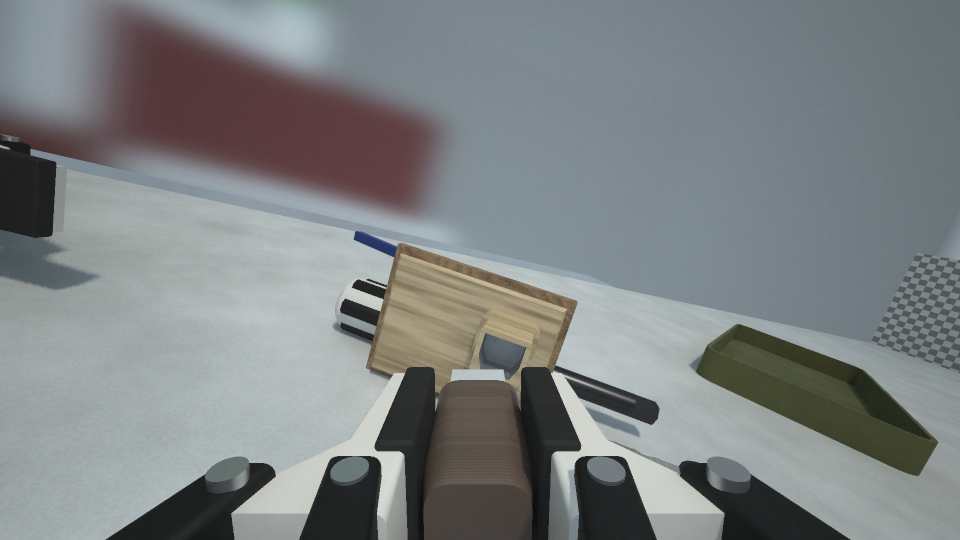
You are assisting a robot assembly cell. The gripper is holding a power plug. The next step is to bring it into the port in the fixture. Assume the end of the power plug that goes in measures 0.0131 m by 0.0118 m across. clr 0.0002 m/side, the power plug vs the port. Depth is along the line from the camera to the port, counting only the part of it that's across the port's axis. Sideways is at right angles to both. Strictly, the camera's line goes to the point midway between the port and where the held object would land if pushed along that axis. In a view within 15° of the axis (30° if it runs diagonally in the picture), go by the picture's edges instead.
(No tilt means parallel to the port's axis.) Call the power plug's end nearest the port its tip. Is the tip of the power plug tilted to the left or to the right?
The tip is tilted to the left.

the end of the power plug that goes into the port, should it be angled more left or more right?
right

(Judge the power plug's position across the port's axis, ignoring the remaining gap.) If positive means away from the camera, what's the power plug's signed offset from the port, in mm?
+2.1 mm

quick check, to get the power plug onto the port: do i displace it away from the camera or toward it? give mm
toward the camera, 2.1 mm

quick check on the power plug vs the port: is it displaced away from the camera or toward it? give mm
away from the camera, 2.1 mm

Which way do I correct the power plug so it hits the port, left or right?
right

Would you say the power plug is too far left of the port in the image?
Yes

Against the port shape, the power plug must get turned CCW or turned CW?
CW

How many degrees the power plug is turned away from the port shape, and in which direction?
17° counterclockwise

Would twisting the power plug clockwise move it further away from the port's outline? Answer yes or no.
No
